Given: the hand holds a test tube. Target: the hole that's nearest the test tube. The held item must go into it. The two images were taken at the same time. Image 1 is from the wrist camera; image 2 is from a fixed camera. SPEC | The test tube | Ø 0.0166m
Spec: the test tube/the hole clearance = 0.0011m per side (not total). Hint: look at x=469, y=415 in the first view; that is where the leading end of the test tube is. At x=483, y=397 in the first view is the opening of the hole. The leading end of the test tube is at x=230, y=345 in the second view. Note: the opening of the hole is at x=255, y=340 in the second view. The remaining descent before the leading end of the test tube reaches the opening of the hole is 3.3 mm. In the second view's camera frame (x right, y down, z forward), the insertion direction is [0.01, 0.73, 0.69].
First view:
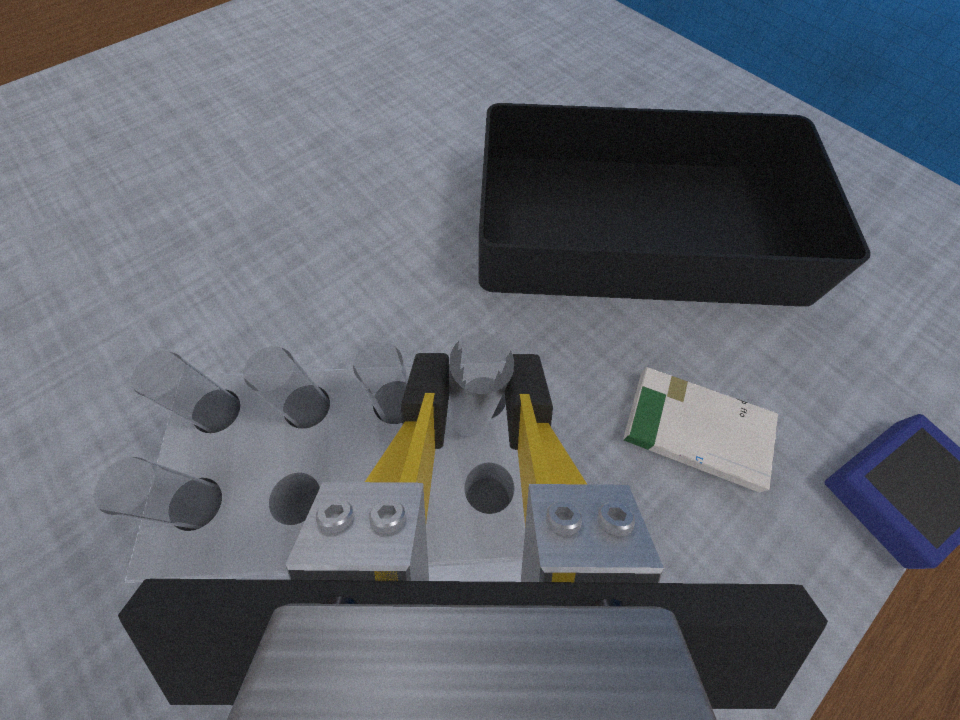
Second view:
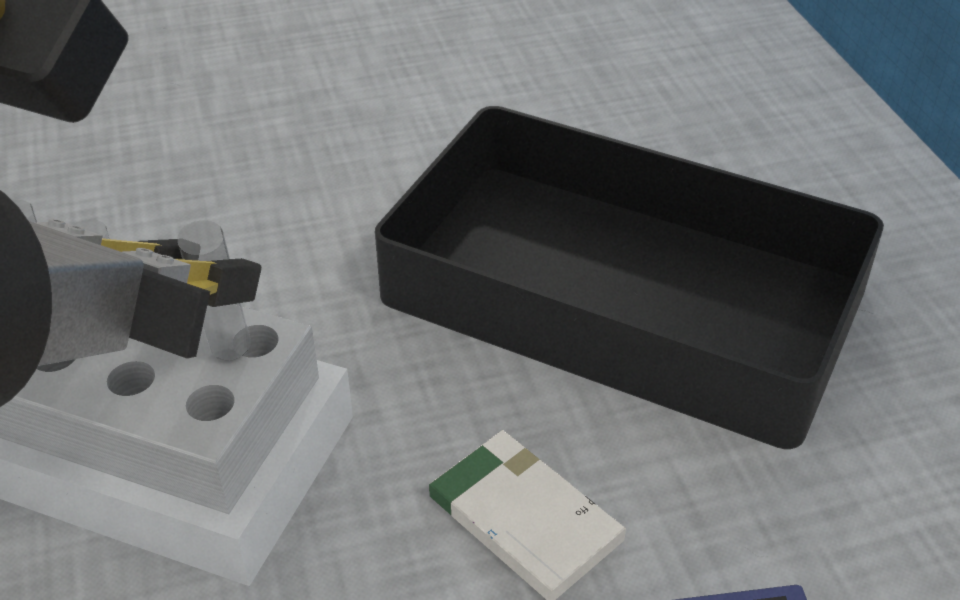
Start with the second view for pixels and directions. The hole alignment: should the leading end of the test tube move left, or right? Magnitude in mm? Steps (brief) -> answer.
Tip at x=230, y=345, hole at x=255, y=340
Gap along the axis ≈ 3.3 mm
Pushed straight in, it lands at x=231, y=350
Its miss has a component of 25.2 px left
Scale that way ≈ 2.5 px/mm
Offset = 25.2 / 2.5 = 10.1 mm
Answer: right, 10.1 mm
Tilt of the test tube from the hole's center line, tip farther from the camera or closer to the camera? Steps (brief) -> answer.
If it were straight, the test tube would be seen about 46° from end-on
It's seen about 38° from end-on
Its back end leans 46 - 38 = 8° closer to the camera, so its tip points farther from the camera
Answer: farther
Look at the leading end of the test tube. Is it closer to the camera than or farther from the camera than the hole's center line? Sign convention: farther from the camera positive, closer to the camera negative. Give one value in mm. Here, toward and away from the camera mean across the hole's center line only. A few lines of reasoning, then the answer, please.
The second view: tip at x=230, y=345, hole at x=255, y=340
The first view: tip at x=469, y=415, hole at x=483, y=397
Let g be the gap along the axis, d the offset away from the second view's camera, and s the offset to the right in the second view
s ≈ -10.1 mm
In the second view it looks 0.2 mm out along the axis: 0.71 g + 0.7 d + 0.01 s = 0.2
In the first view it looks -5.4 mm across the axis (right is positive): -0.68 d + 0.73 s = -5.4
Solving: g = 3.3 mm, d = -2.9 mm
Answer: -2.9
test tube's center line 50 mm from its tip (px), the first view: x=477, y=380
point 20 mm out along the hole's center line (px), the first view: x=484, y=378
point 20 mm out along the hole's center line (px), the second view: x=248, y=305
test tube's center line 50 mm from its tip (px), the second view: x=208, y=265
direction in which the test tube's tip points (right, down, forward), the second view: [0.00, 0.62, 0.78]
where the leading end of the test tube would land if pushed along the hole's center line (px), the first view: x=469, y=418
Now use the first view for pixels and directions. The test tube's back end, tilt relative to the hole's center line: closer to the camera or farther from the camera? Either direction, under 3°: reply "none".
closer
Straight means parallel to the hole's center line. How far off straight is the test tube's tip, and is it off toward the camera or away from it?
7°, away from the camera
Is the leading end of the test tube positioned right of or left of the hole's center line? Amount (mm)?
left, 5.8 mm
